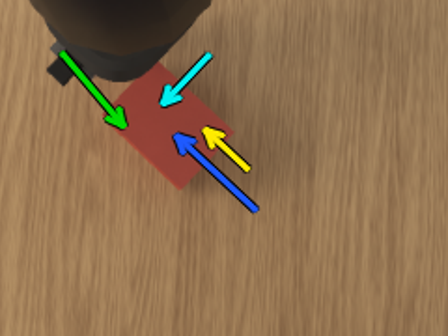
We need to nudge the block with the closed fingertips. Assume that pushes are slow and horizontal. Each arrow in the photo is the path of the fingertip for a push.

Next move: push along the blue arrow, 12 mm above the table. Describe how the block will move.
It slides along with almost no turn.
